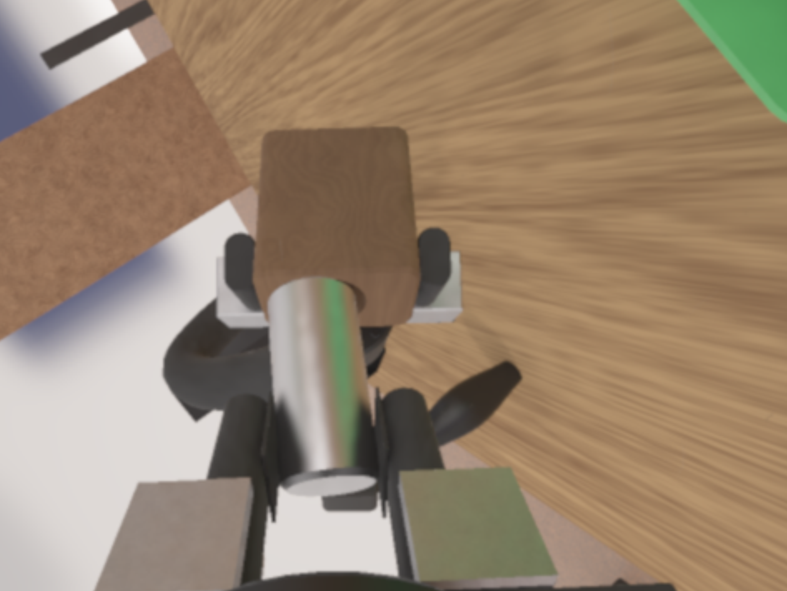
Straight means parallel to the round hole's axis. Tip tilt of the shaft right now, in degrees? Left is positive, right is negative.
+6°
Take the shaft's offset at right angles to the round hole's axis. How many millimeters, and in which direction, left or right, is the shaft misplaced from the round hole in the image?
5 mm, left
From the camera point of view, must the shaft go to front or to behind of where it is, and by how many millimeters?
To behind, 30 mm
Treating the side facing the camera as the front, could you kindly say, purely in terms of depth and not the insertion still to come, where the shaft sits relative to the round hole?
In front of it
